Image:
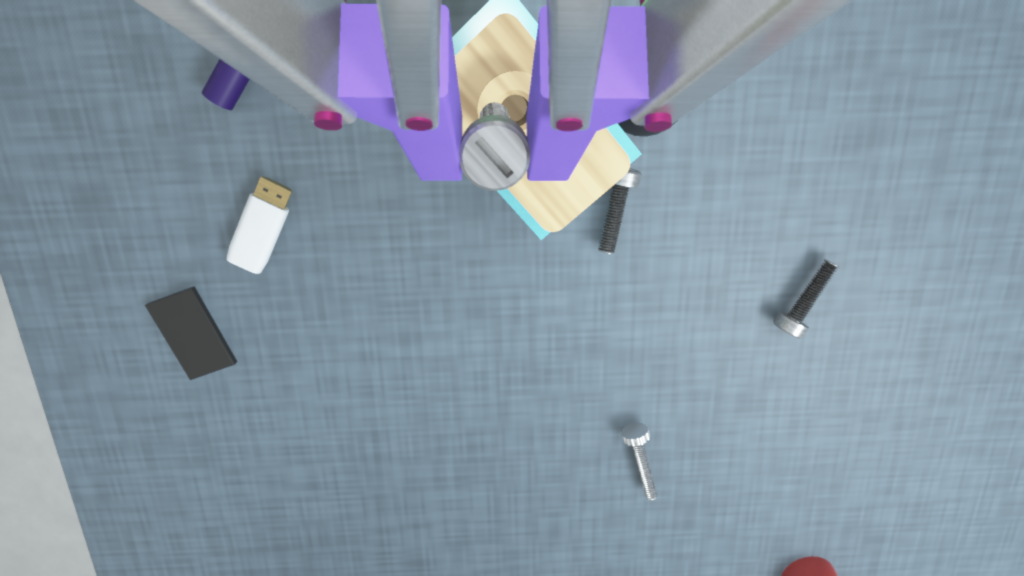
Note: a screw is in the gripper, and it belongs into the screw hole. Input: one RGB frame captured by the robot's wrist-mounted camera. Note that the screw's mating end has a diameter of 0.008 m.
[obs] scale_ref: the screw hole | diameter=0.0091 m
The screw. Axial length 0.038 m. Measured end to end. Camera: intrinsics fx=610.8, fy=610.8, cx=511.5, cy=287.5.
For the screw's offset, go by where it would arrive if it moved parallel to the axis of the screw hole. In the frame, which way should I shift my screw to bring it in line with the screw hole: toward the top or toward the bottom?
top

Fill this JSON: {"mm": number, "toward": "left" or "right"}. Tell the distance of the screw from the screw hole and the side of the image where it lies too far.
{"mm": 6, "toward": "left"}

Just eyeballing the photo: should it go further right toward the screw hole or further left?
It should go further right.

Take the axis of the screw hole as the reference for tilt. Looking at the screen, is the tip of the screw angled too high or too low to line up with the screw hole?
Too high

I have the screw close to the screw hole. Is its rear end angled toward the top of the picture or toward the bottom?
Bottom

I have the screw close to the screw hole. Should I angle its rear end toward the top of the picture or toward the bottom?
Top
